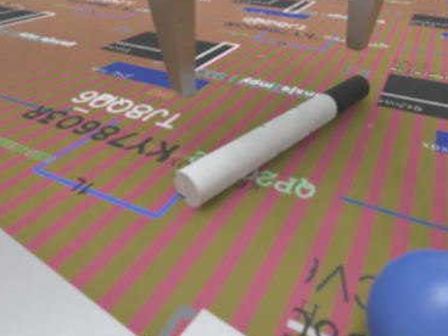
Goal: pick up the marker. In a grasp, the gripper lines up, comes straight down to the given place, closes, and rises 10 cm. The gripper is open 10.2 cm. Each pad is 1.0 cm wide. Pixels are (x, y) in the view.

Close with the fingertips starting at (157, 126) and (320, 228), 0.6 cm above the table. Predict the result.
It's held firmly, and lifts cleanly.
